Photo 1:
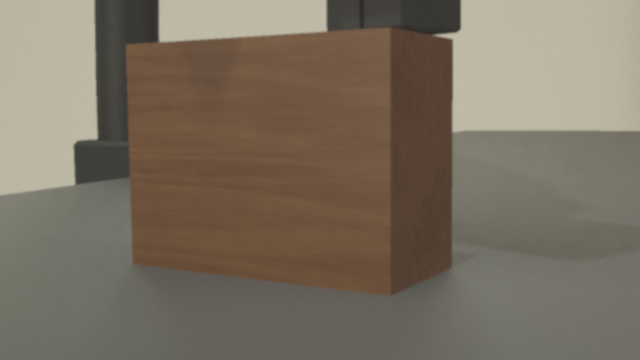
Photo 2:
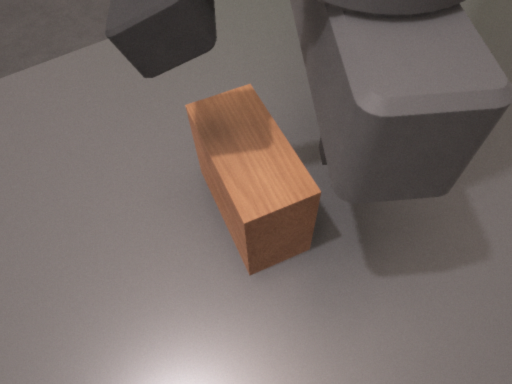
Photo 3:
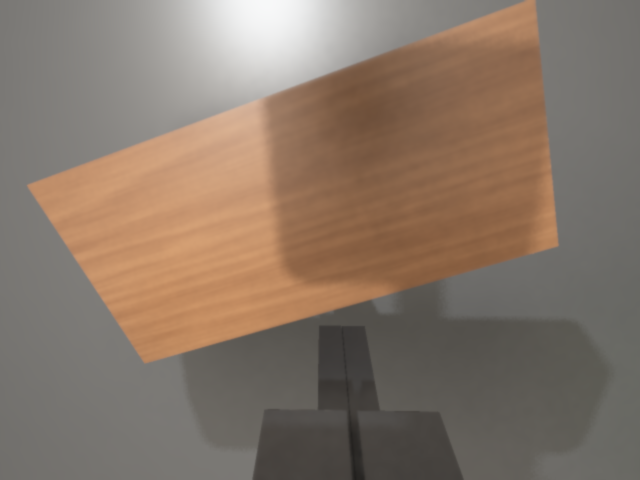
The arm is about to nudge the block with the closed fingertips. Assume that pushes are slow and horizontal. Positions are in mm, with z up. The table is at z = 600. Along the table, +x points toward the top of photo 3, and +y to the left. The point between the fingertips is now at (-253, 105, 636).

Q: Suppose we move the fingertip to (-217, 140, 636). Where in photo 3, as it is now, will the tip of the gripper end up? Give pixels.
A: (214, 243)

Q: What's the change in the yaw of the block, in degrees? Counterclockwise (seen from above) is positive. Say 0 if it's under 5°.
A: -30

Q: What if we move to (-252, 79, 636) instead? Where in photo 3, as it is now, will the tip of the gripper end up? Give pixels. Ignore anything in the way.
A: (425, 349)
